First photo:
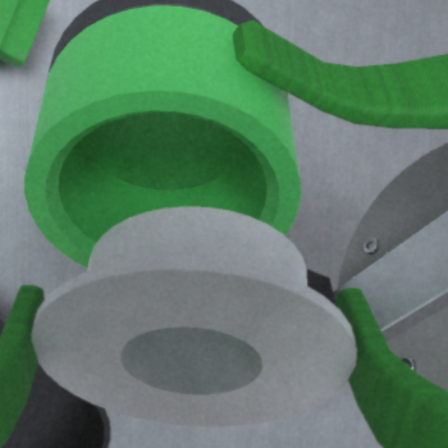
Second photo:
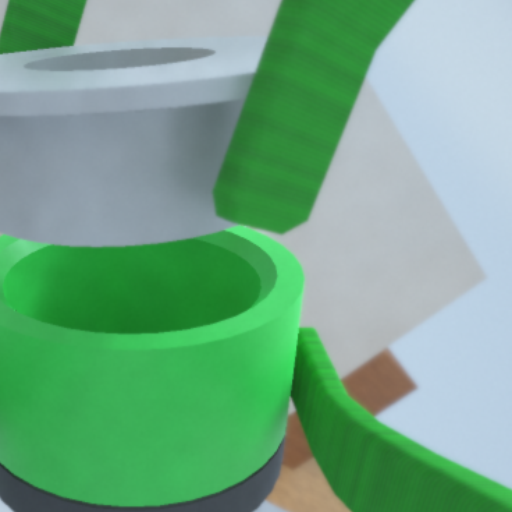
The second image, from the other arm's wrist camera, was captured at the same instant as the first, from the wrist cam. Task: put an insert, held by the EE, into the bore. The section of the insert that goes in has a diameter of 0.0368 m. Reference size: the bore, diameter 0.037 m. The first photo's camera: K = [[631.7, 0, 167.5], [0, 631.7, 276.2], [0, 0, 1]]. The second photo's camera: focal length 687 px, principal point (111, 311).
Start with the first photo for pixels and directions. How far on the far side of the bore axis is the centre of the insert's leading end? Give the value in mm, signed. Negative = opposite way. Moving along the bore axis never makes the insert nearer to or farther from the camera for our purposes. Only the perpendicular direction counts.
4.7

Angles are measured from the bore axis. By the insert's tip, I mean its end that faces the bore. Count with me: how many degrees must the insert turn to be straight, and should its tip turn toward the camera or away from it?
2 degrees, away from the camera.

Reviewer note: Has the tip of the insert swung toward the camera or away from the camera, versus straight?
The tip has swung 2° toward the camera.

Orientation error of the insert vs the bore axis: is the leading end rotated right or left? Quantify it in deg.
right, 3 degrees

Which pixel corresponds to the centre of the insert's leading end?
(196, 279)

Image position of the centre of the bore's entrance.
(162, 204)

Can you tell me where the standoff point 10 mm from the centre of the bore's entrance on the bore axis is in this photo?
(160, 248)

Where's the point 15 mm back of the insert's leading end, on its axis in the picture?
(191, 357)

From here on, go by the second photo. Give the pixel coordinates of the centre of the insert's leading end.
(127, 195)

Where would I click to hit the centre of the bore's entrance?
(131, 264)

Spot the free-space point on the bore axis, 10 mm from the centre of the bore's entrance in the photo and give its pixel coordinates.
(131, 197)

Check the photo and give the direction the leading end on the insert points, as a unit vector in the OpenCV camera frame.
[0.07, 0.90, 0.43]

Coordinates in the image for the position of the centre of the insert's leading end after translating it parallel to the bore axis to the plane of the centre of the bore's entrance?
(128, 287)

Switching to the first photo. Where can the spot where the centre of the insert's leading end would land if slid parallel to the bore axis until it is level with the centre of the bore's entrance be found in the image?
(196, 223)
